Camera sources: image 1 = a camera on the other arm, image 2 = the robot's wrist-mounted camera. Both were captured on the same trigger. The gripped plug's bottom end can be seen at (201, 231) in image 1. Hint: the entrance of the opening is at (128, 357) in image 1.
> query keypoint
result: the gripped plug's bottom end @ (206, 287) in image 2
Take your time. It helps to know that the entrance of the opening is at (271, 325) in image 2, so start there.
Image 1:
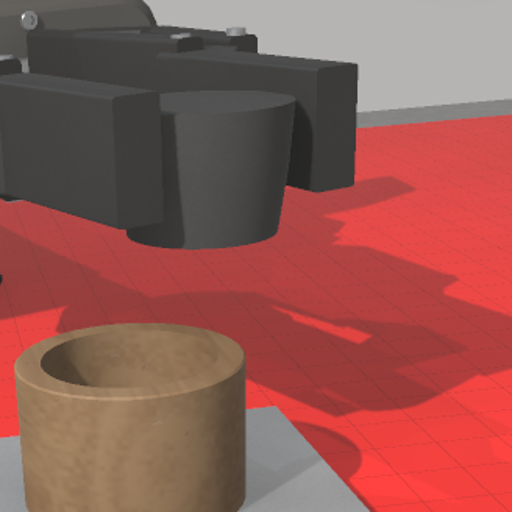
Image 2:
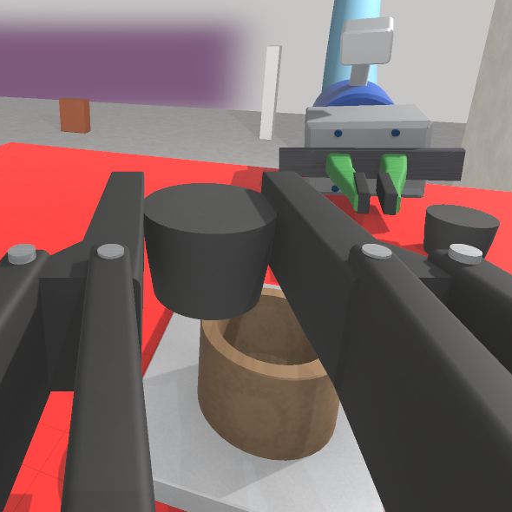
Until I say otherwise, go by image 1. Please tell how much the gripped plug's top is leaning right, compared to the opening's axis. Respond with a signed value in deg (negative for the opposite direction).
1

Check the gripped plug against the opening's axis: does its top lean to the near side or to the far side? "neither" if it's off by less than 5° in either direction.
neither

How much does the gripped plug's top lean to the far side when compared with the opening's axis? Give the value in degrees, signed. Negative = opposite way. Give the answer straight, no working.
1

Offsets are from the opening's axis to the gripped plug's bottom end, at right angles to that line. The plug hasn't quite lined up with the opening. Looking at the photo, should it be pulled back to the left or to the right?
It should be pulled back to the left.

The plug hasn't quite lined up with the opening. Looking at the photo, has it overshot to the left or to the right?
It has overshot to the right.

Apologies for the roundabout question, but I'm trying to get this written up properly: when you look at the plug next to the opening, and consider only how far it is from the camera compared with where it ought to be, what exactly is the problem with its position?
It's too far from the camera

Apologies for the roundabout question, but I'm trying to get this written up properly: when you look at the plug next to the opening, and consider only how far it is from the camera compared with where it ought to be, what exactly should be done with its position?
Move it closer to the camera
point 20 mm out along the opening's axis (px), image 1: (124, 256)
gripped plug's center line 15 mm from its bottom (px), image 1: (201, 156)
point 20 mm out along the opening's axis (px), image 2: (277, 270)
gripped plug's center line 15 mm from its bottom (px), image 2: (207, 239)
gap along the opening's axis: 20 mm
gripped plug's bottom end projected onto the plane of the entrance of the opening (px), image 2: (203, 343)
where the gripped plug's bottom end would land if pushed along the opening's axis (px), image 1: (203, 324)
